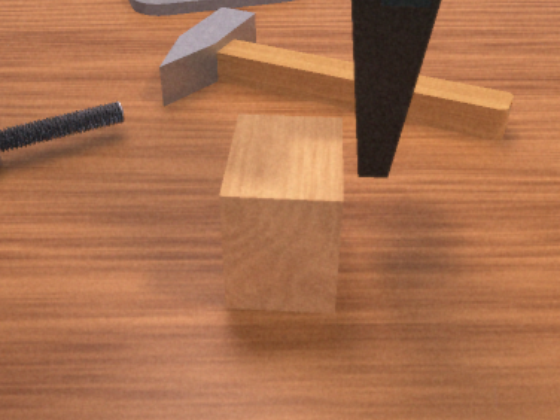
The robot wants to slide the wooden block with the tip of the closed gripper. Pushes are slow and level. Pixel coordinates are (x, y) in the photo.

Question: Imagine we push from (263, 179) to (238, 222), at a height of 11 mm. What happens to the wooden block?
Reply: It slides, and turns counterclockwise by about 20° (seen from above).
